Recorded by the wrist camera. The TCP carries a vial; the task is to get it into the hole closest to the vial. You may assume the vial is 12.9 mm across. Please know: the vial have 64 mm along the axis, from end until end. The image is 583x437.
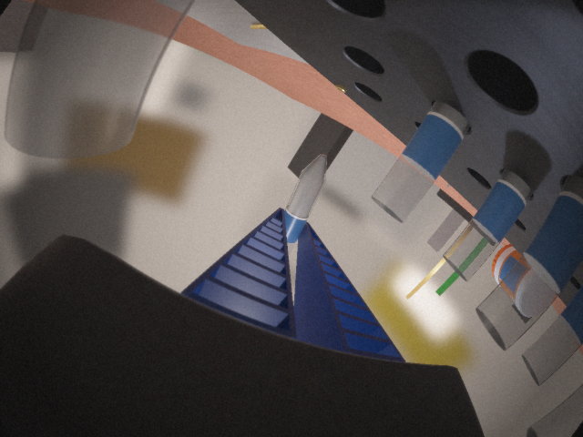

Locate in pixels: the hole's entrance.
(367, 92)

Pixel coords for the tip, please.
(324, 155)

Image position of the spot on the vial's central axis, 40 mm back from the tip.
(292, 223)

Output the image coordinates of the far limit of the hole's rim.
(365, 95)

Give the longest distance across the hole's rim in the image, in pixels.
33 px

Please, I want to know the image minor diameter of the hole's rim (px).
8 px

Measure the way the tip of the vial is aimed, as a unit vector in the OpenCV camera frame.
[0.38, -0.82, -0.43]

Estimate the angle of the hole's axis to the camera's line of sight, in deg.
75 deg

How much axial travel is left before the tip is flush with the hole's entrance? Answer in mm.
36 mm

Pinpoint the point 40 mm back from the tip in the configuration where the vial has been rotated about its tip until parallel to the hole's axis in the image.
(282, 219)

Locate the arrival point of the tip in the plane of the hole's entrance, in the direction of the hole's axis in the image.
(364, 93)

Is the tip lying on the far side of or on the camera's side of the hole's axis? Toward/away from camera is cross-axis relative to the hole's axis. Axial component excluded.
far side

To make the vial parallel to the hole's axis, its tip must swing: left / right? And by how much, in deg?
right, 8 deg
